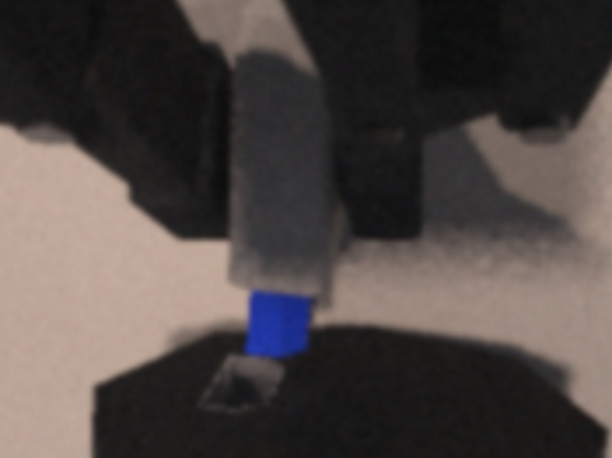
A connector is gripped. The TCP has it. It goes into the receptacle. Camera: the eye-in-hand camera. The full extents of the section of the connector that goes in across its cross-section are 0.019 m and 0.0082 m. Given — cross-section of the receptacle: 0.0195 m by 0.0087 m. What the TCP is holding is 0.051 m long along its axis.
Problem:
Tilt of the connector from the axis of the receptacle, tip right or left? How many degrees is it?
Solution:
Right, 1°
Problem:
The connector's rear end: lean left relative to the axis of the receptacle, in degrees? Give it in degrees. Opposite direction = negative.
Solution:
1
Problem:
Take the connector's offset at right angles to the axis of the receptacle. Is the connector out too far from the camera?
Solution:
Yes
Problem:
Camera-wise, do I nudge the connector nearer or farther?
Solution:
nearer
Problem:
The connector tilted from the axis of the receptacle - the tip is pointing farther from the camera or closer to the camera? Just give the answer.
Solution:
Farther
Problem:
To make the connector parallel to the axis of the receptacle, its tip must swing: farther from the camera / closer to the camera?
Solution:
Closer
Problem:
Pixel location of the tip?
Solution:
x=285, y=325
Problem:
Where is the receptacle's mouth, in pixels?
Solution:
x=246, y=382
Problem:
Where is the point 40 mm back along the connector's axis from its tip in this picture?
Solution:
x=299, y=79
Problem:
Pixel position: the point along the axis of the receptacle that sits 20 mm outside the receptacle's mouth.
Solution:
x=254, y=253
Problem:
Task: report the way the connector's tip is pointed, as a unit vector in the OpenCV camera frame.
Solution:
[-0.10, 0.93, 0.34]
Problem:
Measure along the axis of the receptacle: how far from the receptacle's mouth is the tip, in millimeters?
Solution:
6.9 mm
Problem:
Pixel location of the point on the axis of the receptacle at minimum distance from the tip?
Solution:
x=248, y=338
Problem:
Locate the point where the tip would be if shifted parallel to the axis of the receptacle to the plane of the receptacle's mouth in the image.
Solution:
x=283, y=366
